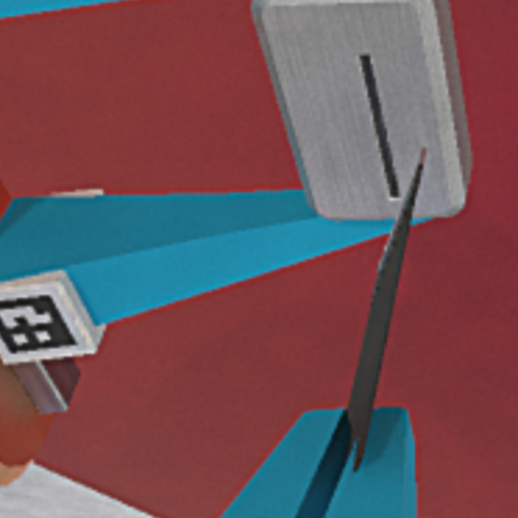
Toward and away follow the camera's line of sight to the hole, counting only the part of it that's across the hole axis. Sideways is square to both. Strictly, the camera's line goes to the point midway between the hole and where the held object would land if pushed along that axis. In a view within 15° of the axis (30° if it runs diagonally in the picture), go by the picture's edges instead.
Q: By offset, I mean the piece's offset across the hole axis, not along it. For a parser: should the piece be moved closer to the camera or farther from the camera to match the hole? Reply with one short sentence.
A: It should be moved closer to the camera.
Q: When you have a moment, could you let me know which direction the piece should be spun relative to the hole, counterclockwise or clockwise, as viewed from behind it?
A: Counterclockwise
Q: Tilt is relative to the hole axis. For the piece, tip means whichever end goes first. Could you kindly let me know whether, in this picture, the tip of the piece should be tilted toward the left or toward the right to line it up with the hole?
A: The tip should be tilted toward the right.
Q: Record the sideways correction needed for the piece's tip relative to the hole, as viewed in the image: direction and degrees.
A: Right, 3°
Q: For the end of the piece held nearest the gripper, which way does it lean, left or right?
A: right
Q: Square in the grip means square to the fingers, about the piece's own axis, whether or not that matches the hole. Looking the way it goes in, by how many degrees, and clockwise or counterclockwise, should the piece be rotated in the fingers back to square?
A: It should be rotated 26° counterclockwise back to square.
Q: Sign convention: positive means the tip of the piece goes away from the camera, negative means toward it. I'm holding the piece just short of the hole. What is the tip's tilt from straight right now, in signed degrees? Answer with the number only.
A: -6
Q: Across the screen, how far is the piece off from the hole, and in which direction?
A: 7.2 mm to the right
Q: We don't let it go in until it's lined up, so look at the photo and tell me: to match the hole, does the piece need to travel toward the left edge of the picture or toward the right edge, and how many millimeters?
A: Toward the left edge, 7.2 mm
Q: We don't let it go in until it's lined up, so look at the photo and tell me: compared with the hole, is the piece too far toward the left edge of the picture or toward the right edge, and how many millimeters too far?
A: Toward the right edge, 7.2 mm
